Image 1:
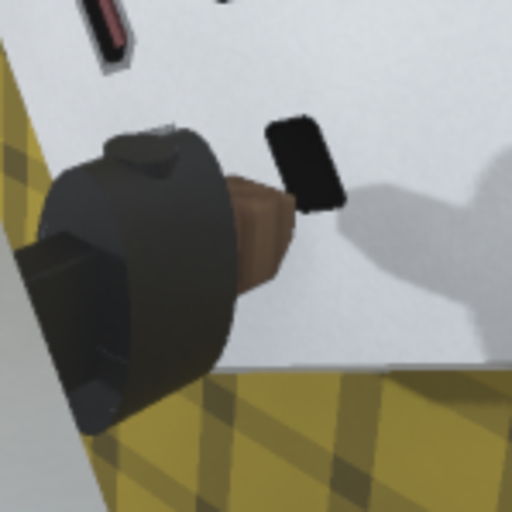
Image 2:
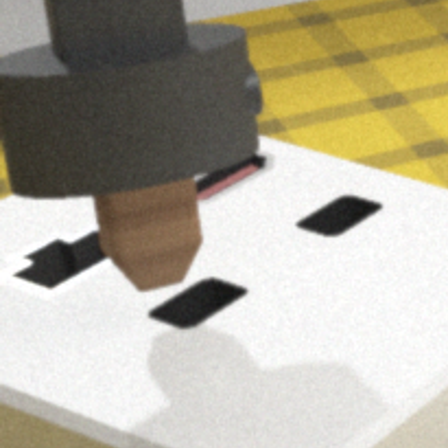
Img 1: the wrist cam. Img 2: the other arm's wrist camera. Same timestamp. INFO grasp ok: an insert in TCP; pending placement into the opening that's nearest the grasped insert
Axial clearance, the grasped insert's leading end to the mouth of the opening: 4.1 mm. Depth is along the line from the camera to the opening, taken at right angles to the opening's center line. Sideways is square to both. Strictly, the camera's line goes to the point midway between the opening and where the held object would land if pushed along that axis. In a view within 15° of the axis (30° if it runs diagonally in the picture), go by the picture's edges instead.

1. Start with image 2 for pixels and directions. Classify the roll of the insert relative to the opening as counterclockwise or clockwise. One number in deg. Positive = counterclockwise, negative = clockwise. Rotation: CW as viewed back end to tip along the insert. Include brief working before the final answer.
Across its tip, its midline runs from (135, 287) to (181, 276)
Matched to the opening, that would run from (140, 291) to (175, 273)
So it's rolled about 27° clockwise
=> -27
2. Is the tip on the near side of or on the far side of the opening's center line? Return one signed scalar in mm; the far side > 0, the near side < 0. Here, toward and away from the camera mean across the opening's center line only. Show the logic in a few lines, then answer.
Image 2: tip at (158, 282), opening at (198, 302)
Image 1: tip at (281, 212), opening at (304, 164)
Let g be the gap along the axis, d the offset away from image 2's camera, and s the offset to the right in image 2
s ≈ -3.6 mm
In image 2 it looks 3.0 mm out along the axis: 0.86 g + 0.51 d + 0.01 s = 3.0
In image 1 it looks 2.8 mm across the axis (down is positive): -0.8 d - 0.6 s = 2.8
Solving: g = 4.0 mm, d = -0.8 mm
=> -0.8
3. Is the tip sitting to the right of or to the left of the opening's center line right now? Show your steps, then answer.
Tip at (158, 282), opening at (198, 302)
Gap along the axis ≈ 4.1 mm
Pushed straight in, it lands at (164, 313)
Its miss has a component of 35.2 px left
Scale that way ≈ 9.89 px/mm
Offset = 35.2 / 9.89 = 3.6 mm
=> left
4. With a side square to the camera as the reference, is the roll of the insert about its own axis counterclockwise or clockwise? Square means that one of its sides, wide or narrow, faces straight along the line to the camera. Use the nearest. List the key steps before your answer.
Across its tip, its midline runs from (135, 287) to (181, 276)
Square to the camera, that would run from (134, 285) to (181, 278)
So it's rolled about 12° counterclockwise
=> counterclockwise
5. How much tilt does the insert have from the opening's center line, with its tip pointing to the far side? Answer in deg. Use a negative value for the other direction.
-4
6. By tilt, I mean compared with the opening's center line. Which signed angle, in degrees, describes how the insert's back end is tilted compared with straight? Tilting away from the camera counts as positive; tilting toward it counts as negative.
+4°
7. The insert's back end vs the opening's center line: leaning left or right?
right
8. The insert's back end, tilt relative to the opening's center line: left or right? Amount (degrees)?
2° right
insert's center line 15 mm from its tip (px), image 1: (177, 260)
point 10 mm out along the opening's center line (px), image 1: (243, 199)
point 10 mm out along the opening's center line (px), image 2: (183, 225)
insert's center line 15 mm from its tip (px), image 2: (138, 156)
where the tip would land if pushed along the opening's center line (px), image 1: (304, 198)
